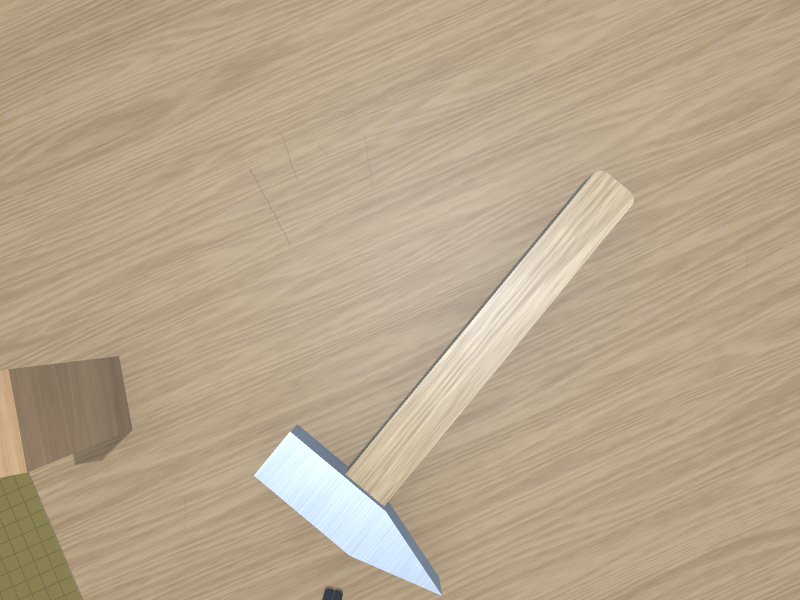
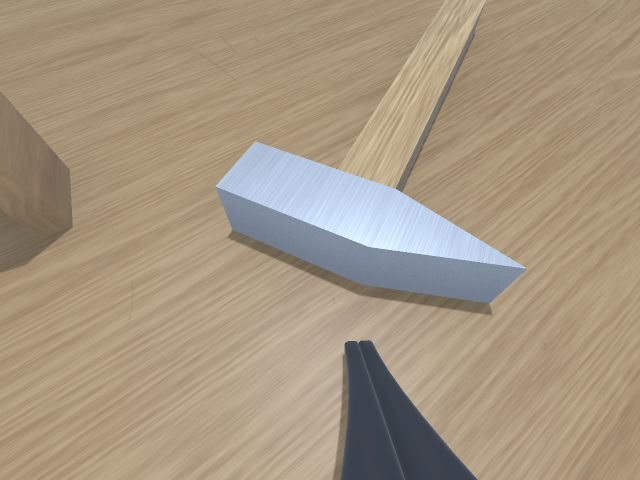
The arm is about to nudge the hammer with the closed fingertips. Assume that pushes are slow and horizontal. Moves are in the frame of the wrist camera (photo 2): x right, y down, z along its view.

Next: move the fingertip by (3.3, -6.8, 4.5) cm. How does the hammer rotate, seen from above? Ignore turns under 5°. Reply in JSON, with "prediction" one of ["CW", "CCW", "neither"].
{"prediction": "CCW"}
